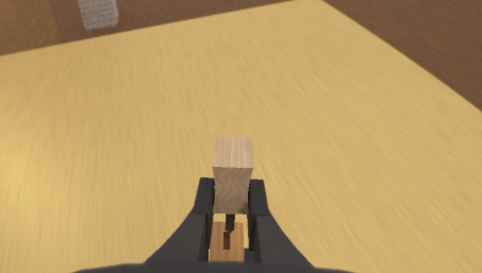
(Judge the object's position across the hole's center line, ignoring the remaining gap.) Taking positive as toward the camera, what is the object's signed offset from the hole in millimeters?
+1.5 mm
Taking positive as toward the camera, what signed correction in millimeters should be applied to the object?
-1.5 mm
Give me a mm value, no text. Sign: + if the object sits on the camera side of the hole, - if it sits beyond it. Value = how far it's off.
1.5
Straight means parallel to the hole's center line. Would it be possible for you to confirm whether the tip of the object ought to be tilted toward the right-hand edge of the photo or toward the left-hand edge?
It ought to be tilted toward the left-hand edge.
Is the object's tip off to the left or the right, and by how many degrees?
The right, 2°
